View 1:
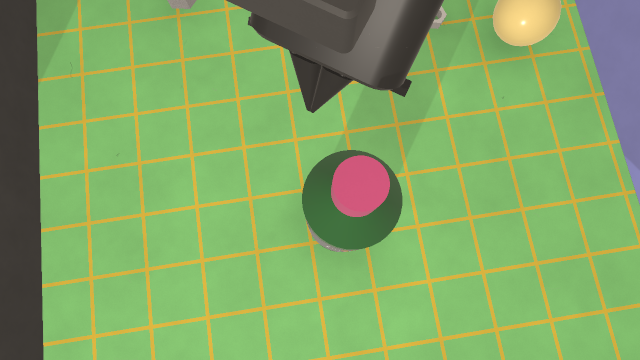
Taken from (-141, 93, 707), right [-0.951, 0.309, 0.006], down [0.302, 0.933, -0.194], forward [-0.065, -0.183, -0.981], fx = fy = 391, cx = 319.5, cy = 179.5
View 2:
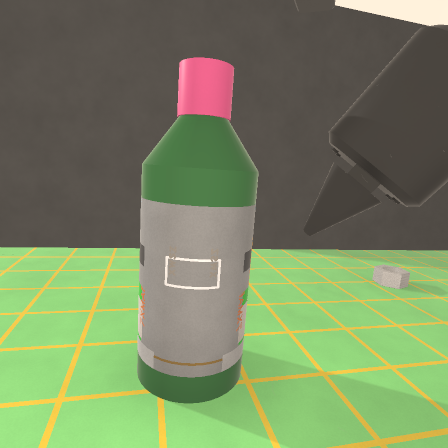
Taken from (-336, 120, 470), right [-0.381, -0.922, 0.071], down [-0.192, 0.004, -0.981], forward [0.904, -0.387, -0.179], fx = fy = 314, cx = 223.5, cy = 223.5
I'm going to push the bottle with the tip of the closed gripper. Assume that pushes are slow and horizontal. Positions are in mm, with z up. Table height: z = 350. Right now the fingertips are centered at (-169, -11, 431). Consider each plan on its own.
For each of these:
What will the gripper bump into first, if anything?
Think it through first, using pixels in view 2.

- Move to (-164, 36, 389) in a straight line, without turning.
Path of the gripper's tip: (306, 233) to (234, 295)
Height above the table: 81 mm to 39 mm
After 53 mm, the body of the gripper hits the bottle at (253, 195).
Answer: The bottle

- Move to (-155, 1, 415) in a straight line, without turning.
Path of the gripper's tip: (306, 233) to (276, 250)
Height above the table: 81 mm to 65 mm
Nothing is in the way.
Answer: Nothing

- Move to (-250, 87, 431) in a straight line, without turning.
Path of the gripper's tip: (306, 233) to (209, 293)
Height above the table: 81 mm to 81 mm
Nothing is in the way.
Answer: Nothing

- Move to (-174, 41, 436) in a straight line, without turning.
Path of the gripper's tip: (306, 233) to (239, 227)
Height above the table: 81 mm to 86 mm
After 43 mm, a finger hits the bottle at (249, 222).
Answer: The bottle

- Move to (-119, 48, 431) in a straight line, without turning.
Path of the gripper's tip: (306, 233) to (198, 219)
Height above the table: 81 mm to 81 mm
After 45 mm, the body of the gripper hits the bottle at (251, 164).
Answer: The bottle
